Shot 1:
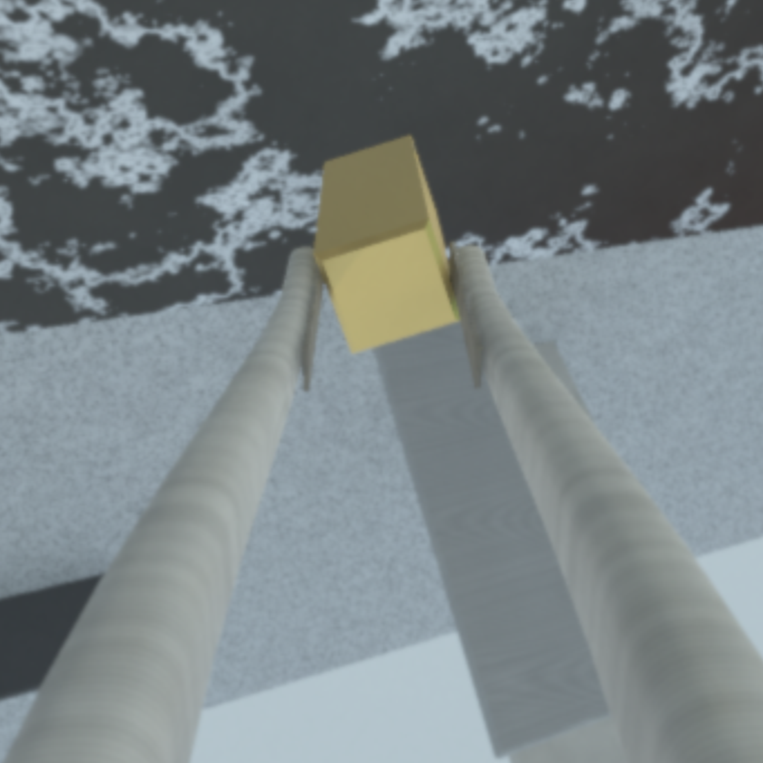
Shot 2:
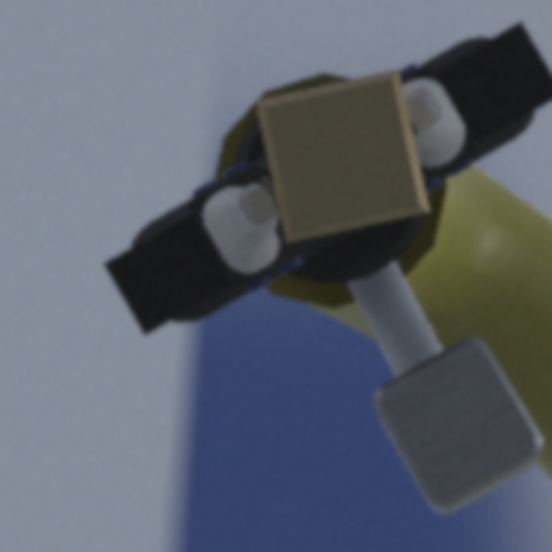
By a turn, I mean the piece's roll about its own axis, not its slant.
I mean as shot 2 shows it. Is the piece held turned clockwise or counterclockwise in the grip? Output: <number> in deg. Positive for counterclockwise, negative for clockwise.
-18
